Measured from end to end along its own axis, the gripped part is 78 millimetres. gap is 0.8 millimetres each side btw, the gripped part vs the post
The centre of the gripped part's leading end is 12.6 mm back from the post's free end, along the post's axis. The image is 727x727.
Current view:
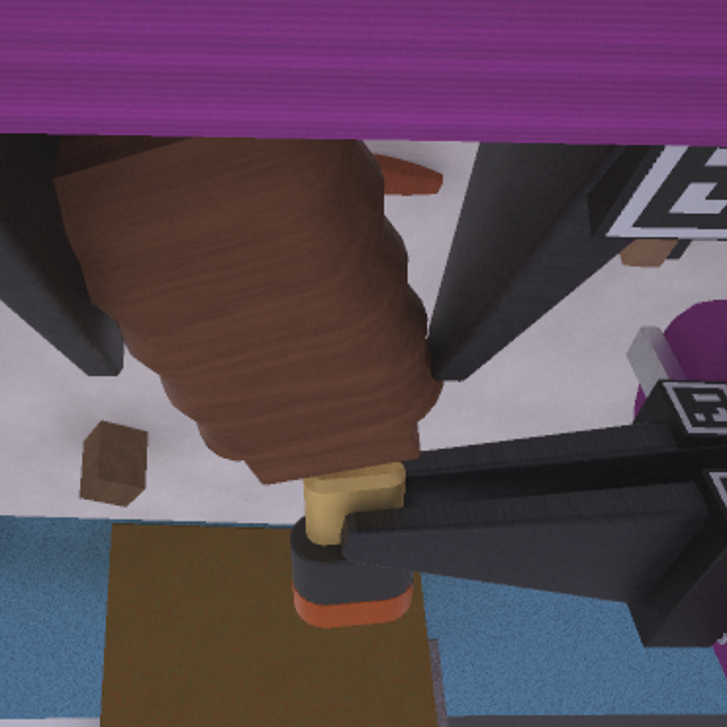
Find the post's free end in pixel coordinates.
(354, 469)
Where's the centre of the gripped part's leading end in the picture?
(337, 432)
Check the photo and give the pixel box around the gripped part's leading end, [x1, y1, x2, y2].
[260, 377, 421, 487]
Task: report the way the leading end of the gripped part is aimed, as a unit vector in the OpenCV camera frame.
[0.32, 0.47, 0.82]
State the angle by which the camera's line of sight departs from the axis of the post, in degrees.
40
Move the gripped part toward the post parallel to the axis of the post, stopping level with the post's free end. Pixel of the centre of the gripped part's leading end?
(337, 475)
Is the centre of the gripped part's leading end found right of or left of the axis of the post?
left
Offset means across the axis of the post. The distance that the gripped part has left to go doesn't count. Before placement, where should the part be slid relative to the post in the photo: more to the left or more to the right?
It should be slid more to the right.
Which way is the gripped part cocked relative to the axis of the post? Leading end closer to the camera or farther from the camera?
farther
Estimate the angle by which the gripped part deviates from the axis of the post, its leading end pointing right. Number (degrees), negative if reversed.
+15
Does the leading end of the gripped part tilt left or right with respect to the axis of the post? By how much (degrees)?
15° right
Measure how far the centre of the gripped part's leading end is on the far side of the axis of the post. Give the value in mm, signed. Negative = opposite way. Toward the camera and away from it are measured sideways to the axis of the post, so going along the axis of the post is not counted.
-1
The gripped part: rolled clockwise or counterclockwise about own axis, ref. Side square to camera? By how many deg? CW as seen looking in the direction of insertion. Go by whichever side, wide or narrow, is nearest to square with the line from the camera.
22° clockwise
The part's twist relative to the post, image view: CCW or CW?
CW
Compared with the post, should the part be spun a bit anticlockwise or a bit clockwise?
anticlockwise
